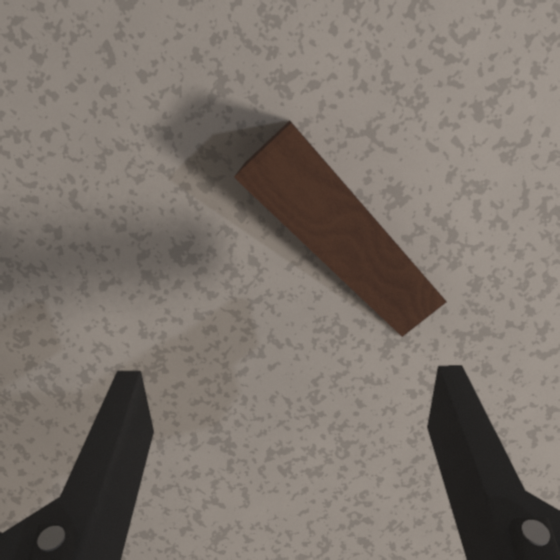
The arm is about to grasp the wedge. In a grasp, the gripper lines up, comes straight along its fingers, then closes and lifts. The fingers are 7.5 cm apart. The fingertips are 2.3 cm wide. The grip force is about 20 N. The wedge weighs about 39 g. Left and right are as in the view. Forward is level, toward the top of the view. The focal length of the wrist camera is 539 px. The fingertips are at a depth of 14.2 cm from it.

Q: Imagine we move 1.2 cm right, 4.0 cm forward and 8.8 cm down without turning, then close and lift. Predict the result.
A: It's held firmly, and lifts cleanly.

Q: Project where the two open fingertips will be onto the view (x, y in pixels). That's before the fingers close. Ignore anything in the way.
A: [225, 200] and [413, 196]

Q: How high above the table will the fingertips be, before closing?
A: 0.8 cm

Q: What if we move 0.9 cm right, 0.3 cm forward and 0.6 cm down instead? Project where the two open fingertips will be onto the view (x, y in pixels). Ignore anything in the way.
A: [184, 382] and [459, 377]

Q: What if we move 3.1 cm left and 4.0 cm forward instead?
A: [7, 255] and [316, 249]
